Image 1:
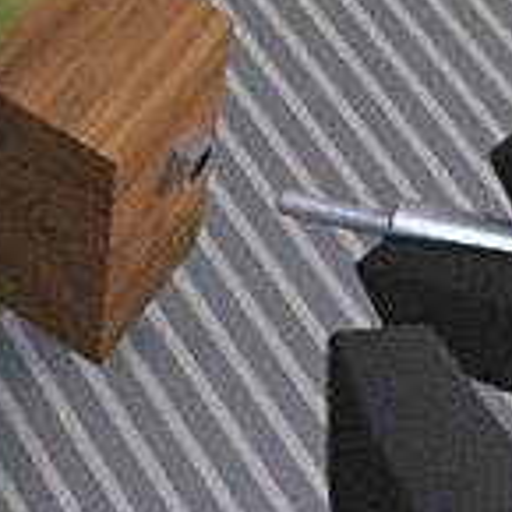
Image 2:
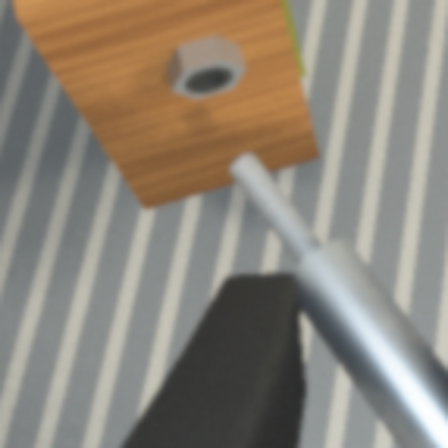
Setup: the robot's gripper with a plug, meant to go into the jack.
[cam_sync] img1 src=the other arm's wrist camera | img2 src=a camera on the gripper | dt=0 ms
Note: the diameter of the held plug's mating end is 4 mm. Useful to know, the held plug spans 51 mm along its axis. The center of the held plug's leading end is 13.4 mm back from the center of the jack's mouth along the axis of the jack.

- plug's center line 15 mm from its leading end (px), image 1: (372, 222)
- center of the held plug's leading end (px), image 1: (277, 200)
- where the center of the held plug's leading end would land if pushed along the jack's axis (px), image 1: (205, 157)
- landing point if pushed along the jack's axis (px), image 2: (216, 75)
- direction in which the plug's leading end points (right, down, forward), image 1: [-0.96, -0.22, 0.18]
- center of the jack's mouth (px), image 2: (209, 80)
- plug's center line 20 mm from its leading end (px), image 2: (326, 277)
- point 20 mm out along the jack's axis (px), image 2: (244, 211)
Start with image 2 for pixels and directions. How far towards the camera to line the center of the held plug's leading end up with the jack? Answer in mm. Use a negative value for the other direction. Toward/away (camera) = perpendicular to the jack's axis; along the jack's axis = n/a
-0.9
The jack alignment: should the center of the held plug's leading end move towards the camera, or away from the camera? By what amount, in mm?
0.9 mm away
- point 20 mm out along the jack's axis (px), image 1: (309, 230)
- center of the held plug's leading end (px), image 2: (240, 161)
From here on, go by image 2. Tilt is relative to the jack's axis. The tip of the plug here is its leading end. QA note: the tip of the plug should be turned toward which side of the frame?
Right
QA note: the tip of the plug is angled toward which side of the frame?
Left
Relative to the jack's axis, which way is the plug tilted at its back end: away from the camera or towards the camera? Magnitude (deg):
3 degrees towards
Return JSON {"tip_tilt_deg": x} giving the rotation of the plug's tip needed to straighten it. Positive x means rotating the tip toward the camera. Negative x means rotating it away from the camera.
{"tip_tilt_deg": 3}
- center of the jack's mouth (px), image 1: (200, 165)
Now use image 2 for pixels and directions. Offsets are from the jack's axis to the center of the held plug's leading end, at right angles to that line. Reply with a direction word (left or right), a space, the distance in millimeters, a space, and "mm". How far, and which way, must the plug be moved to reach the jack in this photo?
left 1.1 mm
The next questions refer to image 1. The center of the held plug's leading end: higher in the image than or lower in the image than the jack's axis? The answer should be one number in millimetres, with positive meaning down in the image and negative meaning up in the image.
-1.5
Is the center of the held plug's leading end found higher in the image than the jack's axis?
yes
